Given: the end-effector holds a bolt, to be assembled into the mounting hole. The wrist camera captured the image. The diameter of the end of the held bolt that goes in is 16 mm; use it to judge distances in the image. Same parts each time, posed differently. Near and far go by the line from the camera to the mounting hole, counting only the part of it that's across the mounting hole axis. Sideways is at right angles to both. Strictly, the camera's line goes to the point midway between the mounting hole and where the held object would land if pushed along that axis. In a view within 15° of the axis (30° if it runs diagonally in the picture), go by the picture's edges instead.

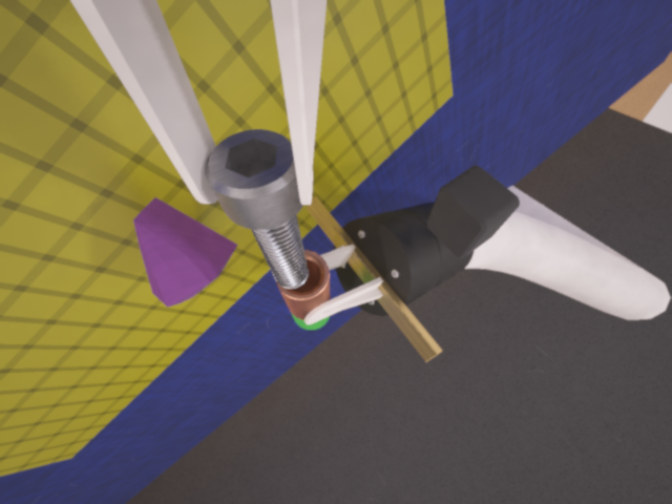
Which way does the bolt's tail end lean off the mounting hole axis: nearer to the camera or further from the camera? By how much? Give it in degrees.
further, 3°
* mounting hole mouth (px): [302, 273]

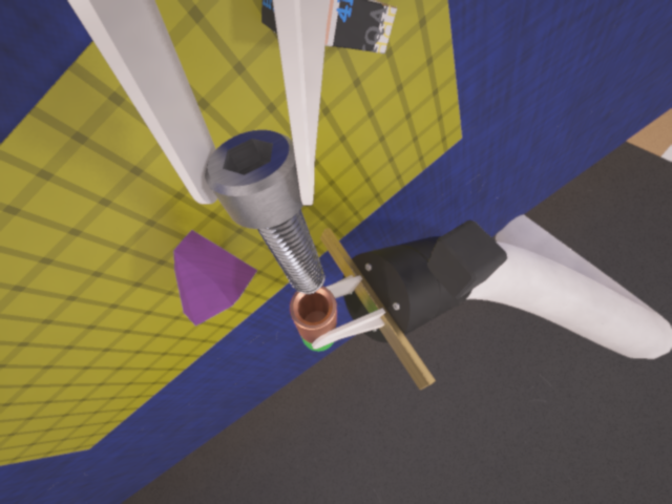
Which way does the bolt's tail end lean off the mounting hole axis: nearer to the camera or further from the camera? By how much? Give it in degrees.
further, 6°
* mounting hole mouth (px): [313, 305]

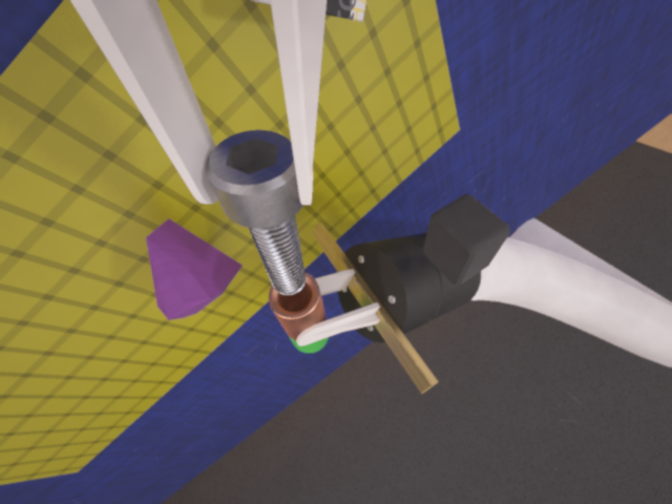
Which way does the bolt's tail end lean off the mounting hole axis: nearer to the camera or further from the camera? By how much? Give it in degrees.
nearer, 1°
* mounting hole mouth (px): [294, 293]

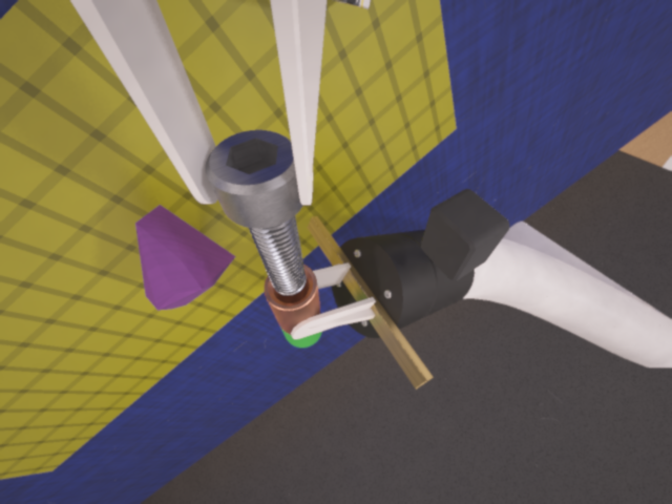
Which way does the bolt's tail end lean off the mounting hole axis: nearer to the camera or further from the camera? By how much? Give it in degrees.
0°
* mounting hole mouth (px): [290, 284]

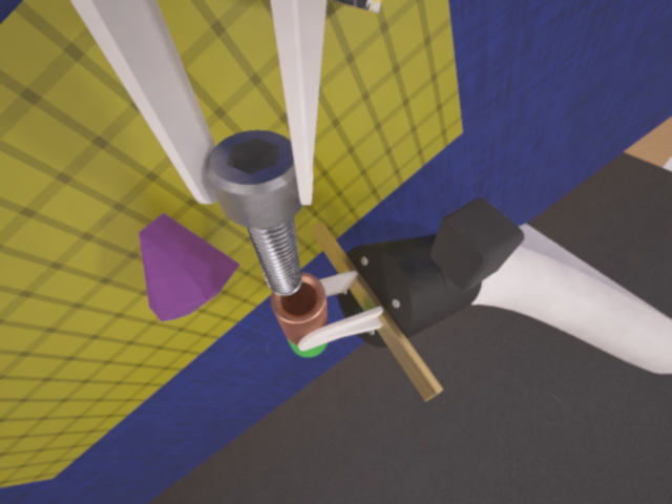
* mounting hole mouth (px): [298, 296]

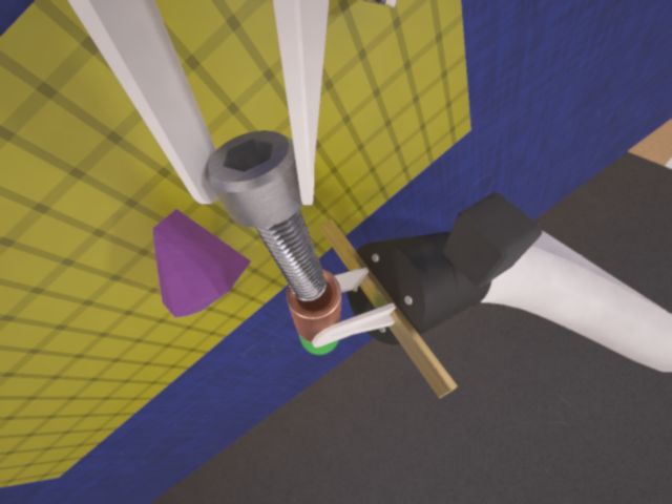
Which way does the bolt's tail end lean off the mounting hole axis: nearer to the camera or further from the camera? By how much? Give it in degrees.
further, 5°
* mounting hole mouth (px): [313, 291]

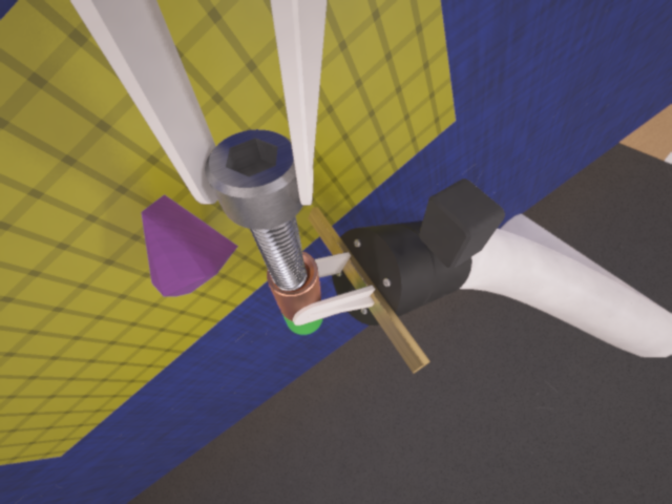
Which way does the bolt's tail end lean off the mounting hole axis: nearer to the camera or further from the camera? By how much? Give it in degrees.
nearer, 1°
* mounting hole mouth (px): [292, 271]

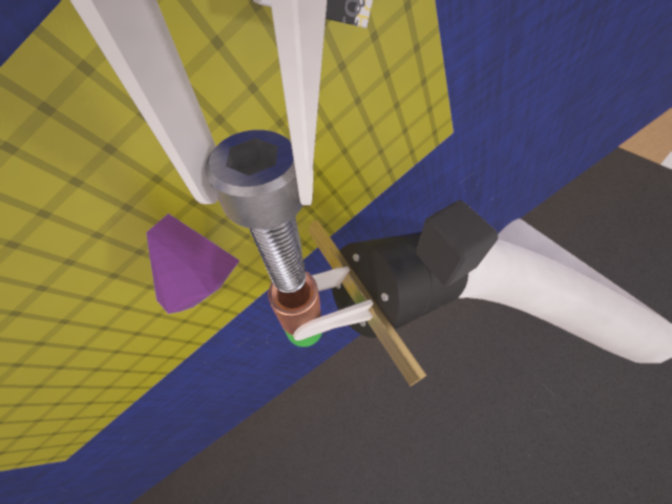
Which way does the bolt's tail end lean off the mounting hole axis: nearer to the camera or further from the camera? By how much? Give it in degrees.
0°
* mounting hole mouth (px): [293, 290]
